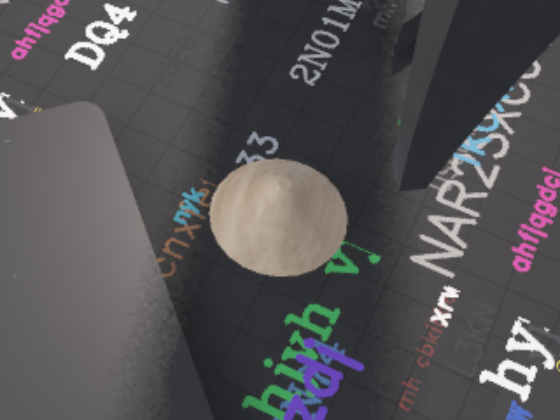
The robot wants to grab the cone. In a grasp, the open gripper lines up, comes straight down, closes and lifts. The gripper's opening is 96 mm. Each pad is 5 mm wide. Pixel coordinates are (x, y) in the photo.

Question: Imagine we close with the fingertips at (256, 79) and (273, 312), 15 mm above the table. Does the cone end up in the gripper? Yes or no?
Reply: No
